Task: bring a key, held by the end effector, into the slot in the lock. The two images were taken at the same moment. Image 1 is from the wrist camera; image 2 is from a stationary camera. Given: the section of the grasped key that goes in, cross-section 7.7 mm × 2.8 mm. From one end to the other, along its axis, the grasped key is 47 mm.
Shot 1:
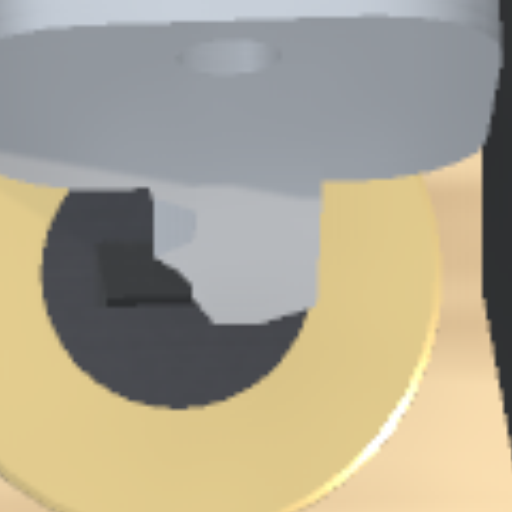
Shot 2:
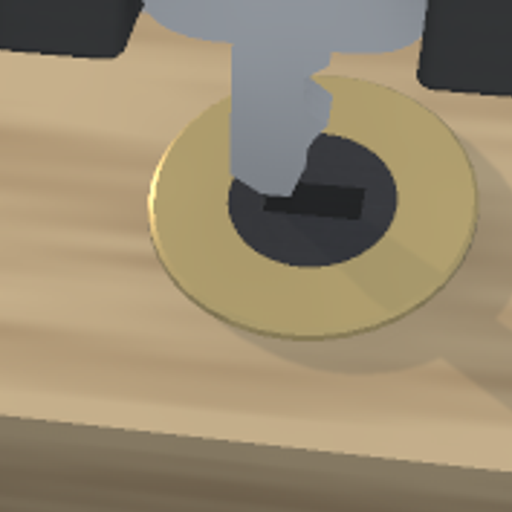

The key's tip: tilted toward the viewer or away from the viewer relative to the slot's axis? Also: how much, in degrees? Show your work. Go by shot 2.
If it were straight, the key would be seen about 37° from end-on
It's seen about 28° from end-on
Its tail end leans 37 - 28 = 9° toward the viewer, so its tip points away from the viewer
=> 9° away
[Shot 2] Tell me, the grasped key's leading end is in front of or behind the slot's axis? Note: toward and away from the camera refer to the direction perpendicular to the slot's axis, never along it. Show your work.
Tip at (278, 180), slot at (312, 199)
Gap along the axis ≈ 0.4 mm
Pushed straight in, it lands at (278, 183)
Its miss has a component of 16.4 px away from the viewer
Scale that way ≈ 9.74 px/mm
Offset = 16.4 / 9.74 = 1.7 mm
=> behind
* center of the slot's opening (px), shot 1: (177, 272)
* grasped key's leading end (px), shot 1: (237, 297)
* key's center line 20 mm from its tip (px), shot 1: (233, 180)
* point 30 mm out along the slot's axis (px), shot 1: (174, 188)
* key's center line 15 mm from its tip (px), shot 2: (282, 92)
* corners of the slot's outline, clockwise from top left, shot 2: (265, 179), (365, 188), (360, 220), (258, 211)
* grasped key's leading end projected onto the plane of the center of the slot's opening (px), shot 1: (237, 297)
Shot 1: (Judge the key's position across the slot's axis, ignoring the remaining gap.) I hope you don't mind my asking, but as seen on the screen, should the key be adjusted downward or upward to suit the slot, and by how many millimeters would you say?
Upward, 1.3 mm
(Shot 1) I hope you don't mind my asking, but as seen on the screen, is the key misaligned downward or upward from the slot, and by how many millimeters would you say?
Downward, 1.3 mm
